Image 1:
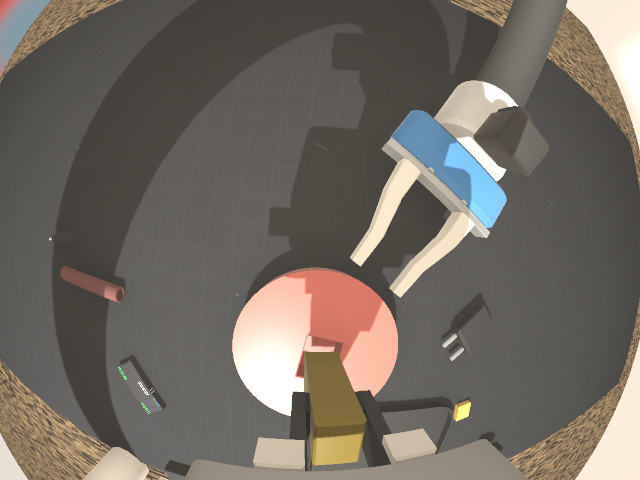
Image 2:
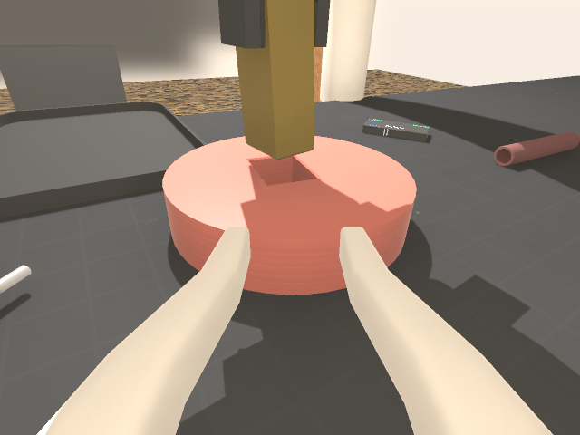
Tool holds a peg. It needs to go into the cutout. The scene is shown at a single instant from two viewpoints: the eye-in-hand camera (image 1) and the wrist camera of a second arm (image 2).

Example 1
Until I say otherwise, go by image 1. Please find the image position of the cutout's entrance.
(319, 360)

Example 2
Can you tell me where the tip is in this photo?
(320, 369)

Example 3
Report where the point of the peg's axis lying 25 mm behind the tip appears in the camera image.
(324, 389)

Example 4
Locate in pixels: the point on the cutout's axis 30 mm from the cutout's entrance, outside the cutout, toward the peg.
(322, 380)

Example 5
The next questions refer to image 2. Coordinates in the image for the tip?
(279, 148)

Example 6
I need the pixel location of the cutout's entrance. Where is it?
(281, 167)

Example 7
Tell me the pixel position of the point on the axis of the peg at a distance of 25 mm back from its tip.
(276, 97)

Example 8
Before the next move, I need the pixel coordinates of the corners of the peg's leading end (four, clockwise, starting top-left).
(249, 145), (280, 137), (311, 150), (277, 160)

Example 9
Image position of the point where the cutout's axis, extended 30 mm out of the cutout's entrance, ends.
(282, 109)

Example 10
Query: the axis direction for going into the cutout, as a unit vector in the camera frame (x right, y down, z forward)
[-0.03, 0.86, 0.51]

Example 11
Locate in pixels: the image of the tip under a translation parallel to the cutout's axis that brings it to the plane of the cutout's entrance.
(278, 166)

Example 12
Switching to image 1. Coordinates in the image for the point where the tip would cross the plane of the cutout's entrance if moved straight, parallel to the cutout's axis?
(319, 363)

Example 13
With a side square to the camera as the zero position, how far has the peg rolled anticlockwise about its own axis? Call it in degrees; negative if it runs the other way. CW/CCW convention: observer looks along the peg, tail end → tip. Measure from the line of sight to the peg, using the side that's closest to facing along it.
-13

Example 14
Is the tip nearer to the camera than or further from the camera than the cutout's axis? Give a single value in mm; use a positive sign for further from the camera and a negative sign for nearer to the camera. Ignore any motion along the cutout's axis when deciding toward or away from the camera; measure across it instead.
+2.7

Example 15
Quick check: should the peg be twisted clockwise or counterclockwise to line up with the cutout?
clockwise

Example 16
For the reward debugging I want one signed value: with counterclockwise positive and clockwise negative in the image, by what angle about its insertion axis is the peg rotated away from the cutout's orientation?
13°

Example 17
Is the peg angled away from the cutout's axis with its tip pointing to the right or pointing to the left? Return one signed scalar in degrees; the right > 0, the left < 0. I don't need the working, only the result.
-2

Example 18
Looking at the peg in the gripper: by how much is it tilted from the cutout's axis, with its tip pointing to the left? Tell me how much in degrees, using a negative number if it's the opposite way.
+2

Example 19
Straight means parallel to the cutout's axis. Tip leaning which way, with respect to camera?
Toward the camera.
